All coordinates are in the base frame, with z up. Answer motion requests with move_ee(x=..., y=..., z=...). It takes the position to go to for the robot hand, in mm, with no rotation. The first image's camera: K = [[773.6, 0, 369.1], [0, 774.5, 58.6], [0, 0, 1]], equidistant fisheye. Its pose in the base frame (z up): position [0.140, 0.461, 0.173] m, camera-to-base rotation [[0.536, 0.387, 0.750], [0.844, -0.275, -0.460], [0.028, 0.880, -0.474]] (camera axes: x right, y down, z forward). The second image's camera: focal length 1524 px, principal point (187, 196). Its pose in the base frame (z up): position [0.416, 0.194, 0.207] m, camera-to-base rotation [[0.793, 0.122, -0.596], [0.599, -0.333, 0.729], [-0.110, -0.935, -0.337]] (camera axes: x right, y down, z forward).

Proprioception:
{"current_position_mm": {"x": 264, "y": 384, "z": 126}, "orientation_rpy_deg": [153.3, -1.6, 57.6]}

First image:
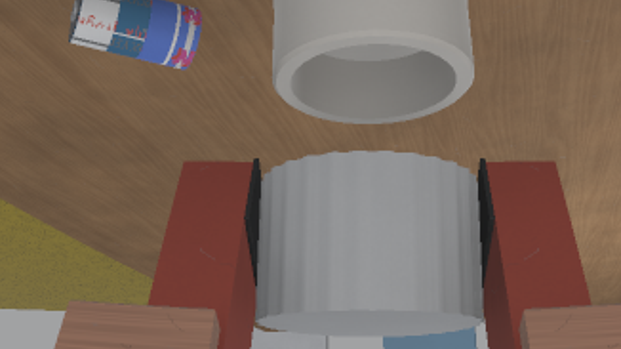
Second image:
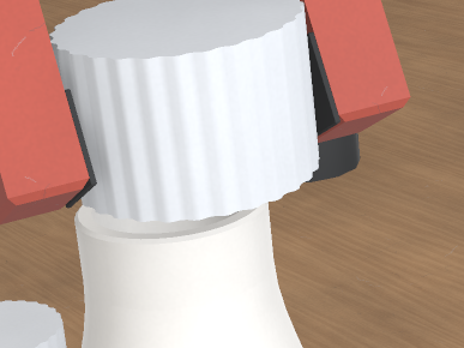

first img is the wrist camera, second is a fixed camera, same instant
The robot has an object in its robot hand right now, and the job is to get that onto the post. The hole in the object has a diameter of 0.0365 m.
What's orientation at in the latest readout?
[153.3, -1.6, 57.6]
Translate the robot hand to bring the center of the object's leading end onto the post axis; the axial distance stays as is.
move_ee(x=248, y=396, z=126)
